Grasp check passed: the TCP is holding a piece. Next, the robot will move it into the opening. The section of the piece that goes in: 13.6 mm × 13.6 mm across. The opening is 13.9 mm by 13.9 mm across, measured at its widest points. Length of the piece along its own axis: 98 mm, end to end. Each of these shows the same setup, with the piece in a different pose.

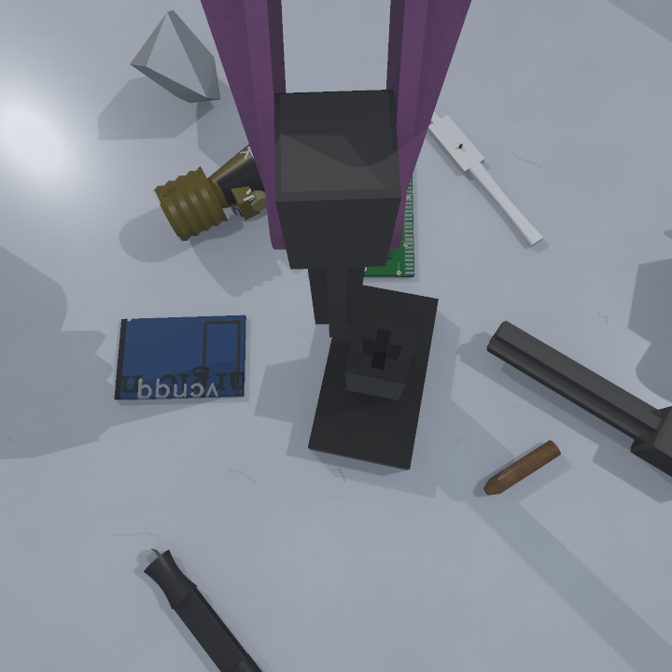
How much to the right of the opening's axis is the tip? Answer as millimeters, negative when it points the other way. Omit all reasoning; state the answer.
-15.5
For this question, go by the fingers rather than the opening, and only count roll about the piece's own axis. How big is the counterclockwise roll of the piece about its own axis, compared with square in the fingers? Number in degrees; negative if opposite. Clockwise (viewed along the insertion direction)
2
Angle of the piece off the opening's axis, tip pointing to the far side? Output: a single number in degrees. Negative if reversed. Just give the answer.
2
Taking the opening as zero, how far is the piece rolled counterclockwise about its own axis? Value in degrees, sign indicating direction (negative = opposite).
14
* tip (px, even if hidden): (336, 317)
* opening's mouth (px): (381, 349)

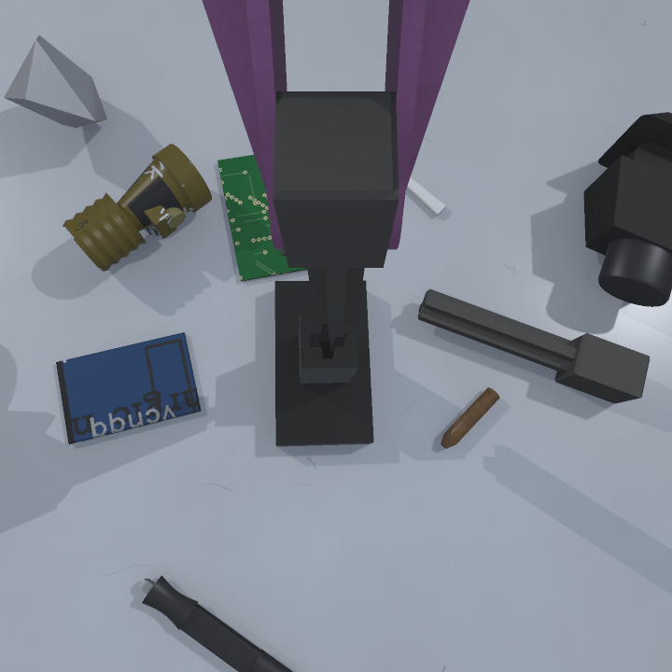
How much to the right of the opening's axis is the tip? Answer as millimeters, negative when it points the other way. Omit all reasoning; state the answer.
1.1
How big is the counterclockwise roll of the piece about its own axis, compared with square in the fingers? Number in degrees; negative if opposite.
0
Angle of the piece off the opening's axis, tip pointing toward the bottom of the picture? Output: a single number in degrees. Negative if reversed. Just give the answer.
0
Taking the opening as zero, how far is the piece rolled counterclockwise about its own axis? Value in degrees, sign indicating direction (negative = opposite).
-2
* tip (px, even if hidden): (336, 317)
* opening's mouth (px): (328, 340)

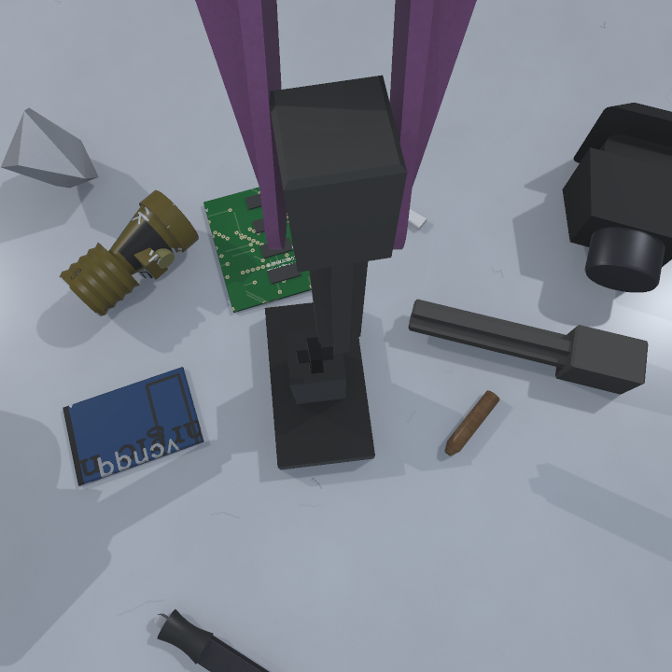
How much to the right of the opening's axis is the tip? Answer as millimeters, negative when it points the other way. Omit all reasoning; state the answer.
8.7
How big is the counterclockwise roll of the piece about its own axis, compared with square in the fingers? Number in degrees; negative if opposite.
10
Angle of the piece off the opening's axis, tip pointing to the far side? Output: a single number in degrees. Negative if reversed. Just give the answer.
0
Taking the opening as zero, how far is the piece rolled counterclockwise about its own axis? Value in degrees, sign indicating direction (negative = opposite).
3
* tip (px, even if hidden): (338, 333)
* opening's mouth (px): (315, 355)

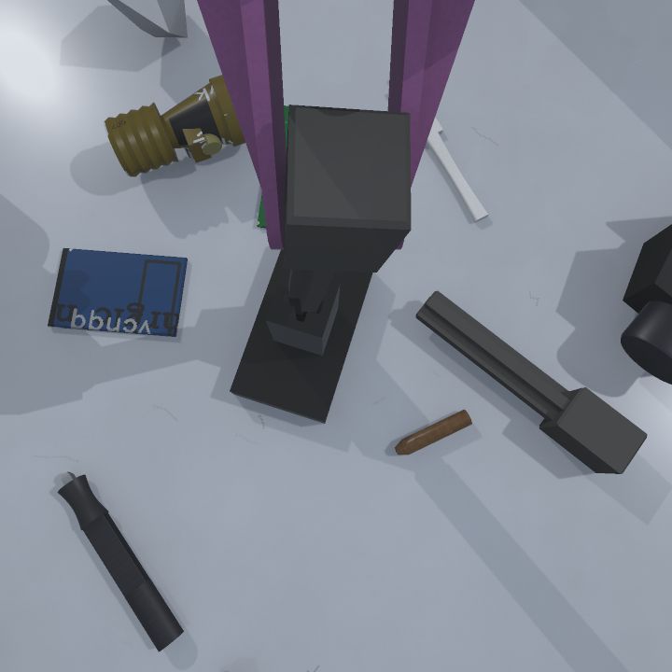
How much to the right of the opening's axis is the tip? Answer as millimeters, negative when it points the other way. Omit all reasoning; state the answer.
2.4
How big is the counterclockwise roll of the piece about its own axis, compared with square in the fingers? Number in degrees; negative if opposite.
0
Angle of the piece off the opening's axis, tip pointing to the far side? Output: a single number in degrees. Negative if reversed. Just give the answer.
7
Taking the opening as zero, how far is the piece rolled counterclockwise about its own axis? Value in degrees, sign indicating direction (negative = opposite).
18
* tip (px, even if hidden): (309, 291)
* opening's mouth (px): (303, 301)

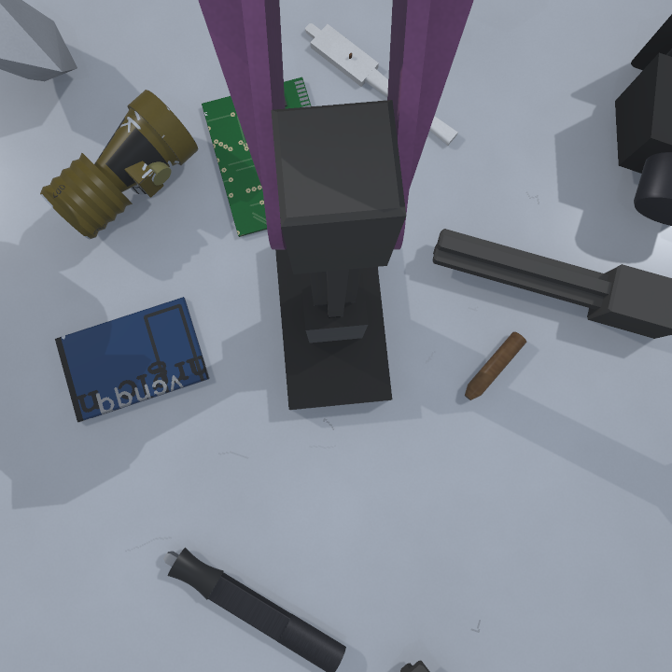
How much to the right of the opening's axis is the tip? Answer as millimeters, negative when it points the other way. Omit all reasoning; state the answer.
0.0
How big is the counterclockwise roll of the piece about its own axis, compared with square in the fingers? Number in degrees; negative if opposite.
6
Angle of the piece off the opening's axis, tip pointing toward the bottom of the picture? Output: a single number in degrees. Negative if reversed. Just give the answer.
0
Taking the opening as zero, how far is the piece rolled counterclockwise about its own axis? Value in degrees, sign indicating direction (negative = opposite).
0
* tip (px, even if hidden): (333, 296)
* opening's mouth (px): (333, 296)

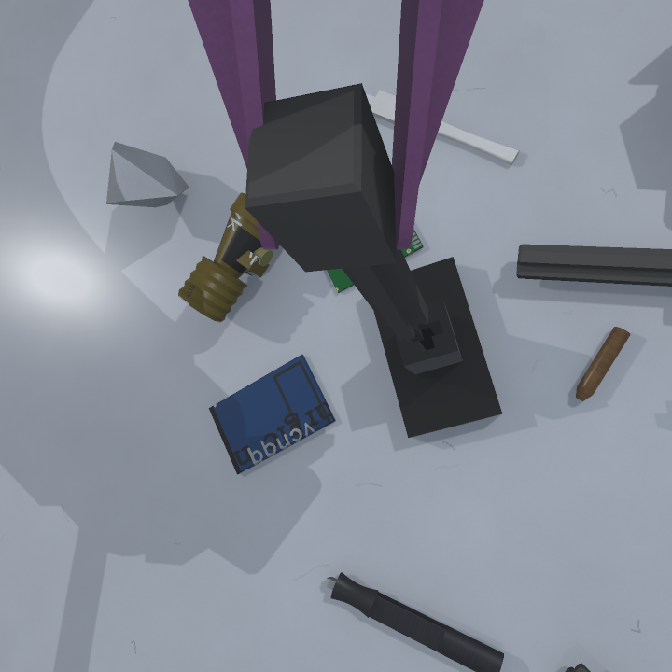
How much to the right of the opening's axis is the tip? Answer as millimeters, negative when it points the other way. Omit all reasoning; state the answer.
-1.9
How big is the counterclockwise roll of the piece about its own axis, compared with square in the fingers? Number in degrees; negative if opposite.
-1
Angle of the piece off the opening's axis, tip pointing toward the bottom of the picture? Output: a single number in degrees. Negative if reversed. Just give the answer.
5
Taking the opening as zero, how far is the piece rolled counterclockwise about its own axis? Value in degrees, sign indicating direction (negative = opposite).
-14
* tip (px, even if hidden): (407, 318)
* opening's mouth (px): (423, 331)

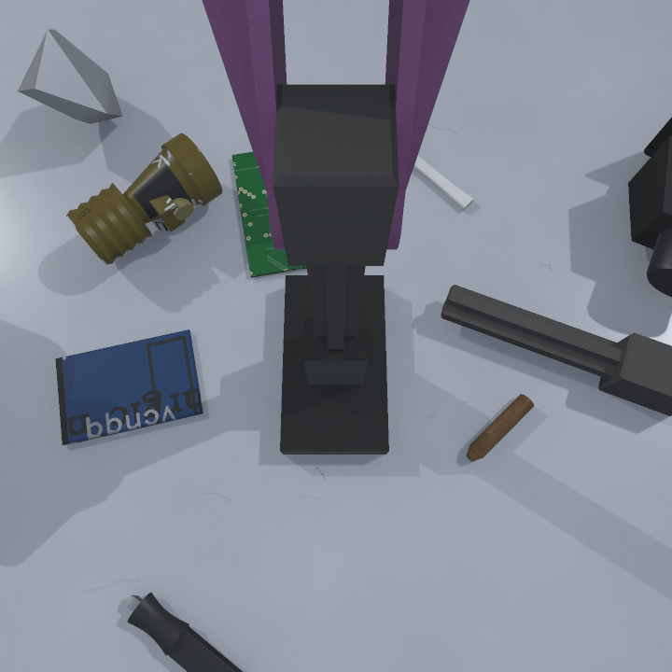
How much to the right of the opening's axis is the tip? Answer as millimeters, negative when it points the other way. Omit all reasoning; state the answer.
0.0
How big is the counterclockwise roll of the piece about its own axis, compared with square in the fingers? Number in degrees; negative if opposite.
0
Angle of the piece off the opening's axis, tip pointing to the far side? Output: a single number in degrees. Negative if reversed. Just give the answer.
0
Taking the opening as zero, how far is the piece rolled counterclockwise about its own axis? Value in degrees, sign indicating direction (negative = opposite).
0
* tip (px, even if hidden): (336, 330)
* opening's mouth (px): (336, 330)

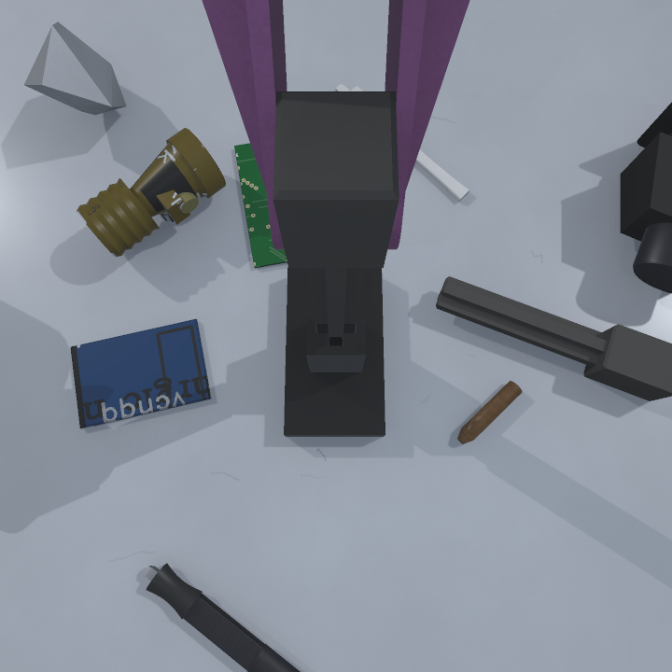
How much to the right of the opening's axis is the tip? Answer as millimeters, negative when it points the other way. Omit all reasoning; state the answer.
0.0
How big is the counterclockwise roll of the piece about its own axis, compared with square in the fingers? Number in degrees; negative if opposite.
0
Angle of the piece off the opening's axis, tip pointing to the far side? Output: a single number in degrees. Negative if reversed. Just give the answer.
0
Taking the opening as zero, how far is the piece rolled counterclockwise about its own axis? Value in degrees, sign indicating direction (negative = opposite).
0
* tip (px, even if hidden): (336, 317)
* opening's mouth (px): (336, 326)
